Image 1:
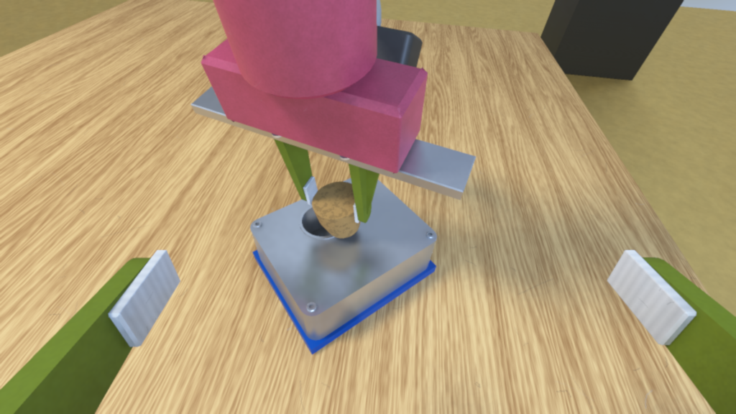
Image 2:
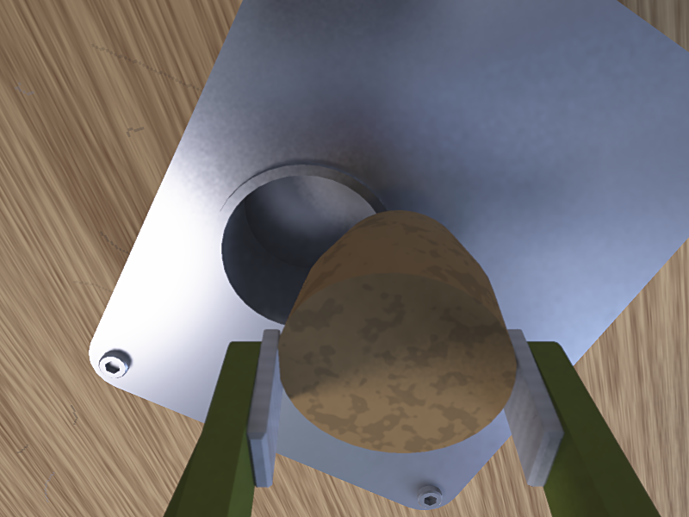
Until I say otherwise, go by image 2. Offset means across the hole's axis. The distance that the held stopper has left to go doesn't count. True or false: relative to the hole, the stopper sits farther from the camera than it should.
True
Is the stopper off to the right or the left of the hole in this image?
The right
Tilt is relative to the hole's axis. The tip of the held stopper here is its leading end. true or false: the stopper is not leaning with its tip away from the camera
true
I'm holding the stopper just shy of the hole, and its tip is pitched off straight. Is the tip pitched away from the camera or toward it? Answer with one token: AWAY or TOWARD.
TOWARD
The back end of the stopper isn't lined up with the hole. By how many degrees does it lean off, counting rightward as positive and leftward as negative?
-7°
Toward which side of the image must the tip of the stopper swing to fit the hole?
Left
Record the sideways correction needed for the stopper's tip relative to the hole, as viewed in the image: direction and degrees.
Left, 7°
